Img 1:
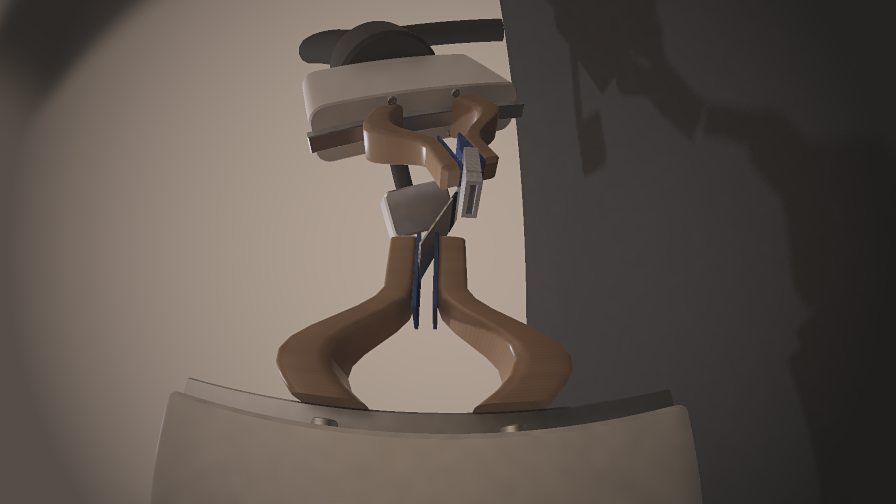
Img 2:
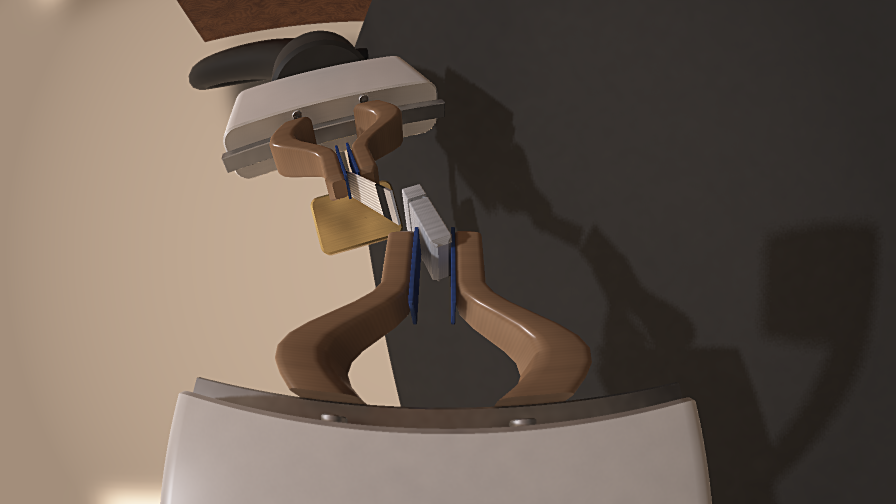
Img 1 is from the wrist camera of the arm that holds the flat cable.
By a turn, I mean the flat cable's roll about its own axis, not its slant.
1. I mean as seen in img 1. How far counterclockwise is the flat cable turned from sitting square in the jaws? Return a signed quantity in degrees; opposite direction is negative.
-4
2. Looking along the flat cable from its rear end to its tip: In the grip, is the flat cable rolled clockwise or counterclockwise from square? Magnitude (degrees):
Clockwise, 4°
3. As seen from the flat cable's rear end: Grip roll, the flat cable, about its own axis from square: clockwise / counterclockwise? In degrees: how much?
Clockwise, 4°
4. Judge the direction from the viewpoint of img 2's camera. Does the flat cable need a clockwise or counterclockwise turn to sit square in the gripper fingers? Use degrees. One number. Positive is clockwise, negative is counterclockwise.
4
